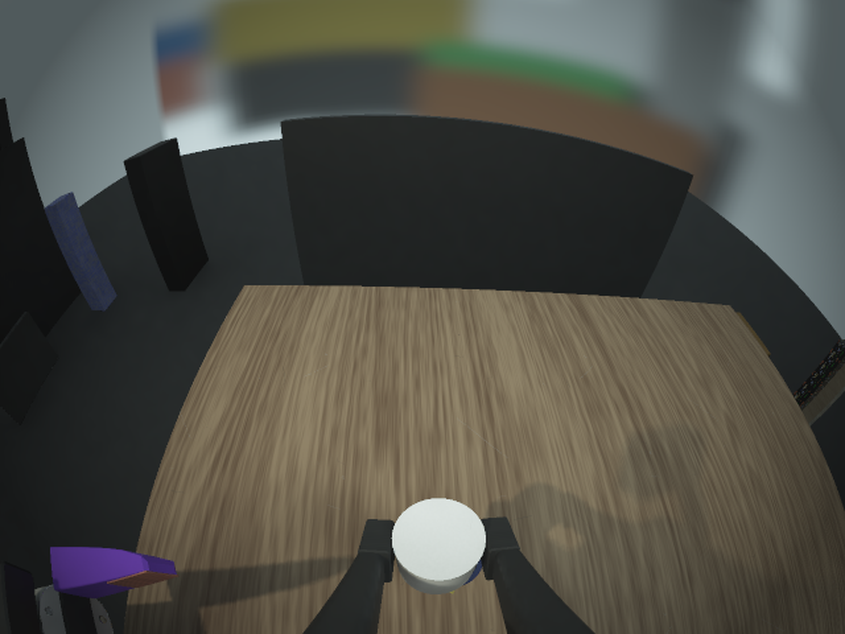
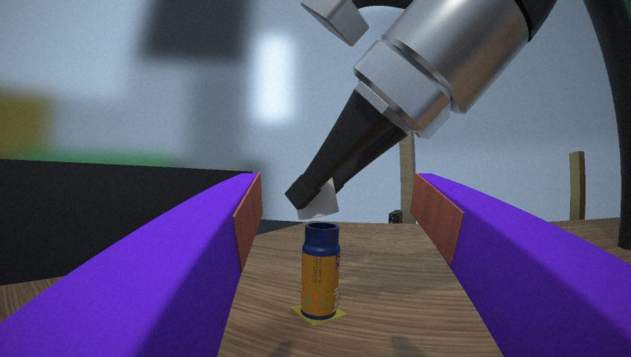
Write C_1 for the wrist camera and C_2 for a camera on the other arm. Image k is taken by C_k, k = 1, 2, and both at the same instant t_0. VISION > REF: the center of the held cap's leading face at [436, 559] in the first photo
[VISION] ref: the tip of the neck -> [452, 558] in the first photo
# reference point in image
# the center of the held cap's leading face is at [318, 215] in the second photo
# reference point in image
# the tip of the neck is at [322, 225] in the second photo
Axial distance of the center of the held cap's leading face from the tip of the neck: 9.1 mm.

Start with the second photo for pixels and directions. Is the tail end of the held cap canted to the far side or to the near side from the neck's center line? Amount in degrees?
Far side, 6.1°
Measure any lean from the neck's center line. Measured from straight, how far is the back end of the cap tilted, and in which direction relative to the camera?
6.1°, away from the camera
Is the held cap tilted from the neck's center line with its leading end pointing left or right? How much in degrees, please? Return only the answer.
Right, 13.9°
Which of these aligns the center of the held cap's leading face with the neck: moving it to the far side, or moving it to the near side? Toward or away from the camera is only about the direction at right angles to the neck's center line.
Far side
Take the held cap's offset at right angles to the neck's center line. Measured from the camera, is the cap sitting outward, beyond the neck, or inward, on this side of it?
Inward
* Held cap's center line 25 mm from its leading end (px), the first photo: [438, 539]
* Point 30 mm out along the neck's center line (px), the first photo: [461, 556]
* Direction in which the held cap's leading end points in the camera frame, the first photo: [0.00, 0.85, 0.53]
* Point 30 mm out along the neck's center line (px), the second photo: [323, 186]
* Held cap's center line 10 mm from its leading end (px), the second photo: [316, 202]
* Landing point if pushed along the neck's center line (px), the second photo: [318, 227]
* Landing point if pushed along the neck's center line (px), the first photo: [435, 559]
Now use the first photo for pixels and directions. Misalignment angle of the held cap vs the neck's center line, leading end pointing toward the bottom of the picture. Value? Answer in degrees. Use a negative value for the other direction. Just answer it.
+15.1
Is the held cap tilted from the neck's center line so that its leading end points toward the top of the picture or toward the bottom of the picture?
Down
